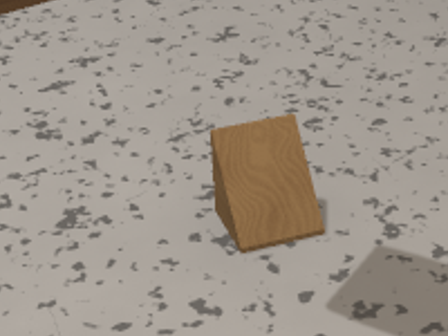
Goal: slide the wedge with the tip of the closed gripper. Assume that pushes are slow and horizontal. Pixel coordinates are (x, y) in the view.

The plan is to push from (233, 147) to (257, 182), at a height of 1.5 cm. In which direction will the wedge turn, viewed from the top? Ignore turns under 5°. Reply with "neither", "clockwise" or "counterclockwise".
neither
